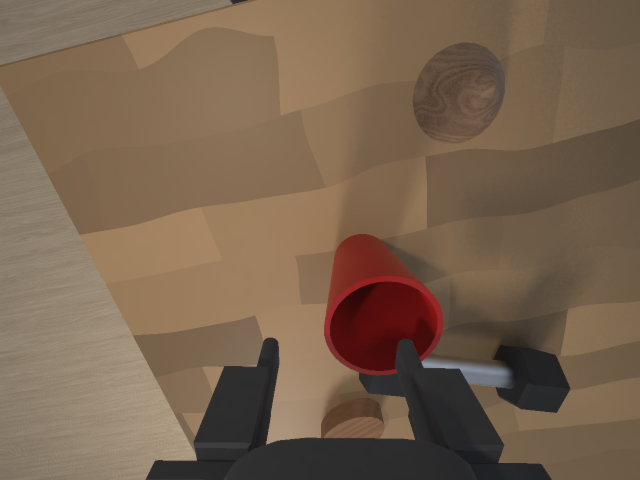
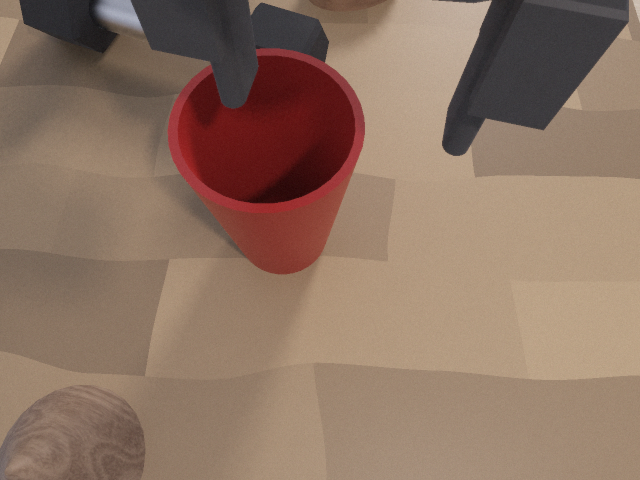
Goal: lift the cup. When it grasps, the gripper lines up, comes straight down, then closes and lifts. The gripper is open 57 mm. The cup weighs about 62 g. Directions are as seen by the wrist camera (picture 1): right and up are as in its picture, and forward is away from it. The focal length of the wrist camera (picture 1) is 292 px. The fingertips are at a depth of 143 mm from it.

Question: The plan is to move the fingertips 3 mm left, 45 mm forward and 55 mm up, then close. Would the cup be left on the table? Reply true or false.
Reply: true

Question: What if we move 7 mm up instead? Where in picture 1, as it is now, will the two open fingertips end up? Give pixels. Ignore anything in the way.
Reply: [279, 337] and [395, 339]

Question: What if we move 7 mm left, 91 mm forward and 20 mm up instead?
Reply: [285, 282] and [356, 283]

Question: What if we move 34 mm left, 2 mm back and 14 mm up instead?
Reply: [209, 324] and [327, 325]

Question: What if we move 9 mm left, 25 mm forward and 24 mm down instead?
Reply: [270, 377] and [369, 378]

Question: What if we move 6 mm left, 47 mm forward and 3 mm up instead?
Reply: [280, 318] and [367, 319]

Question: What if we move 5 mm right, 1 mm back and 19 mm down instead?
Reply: [290, 391] and [406, 392]

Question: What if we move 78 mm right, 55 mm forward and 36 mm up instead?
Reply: [405, 267] and [489, 268]

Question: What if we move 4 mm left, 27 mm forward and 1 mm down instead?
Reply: [278, 334] and [376, 335]
